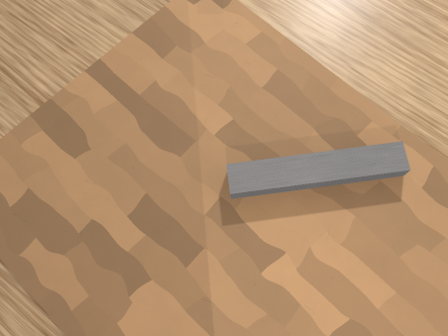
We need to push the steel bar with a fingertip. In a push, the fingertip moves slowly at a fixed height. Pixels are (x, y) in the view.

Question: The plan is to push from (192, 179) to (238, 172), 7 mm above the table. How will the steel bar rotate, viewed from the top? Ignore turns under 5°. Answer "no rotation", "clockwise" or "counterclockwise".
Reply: no rotation
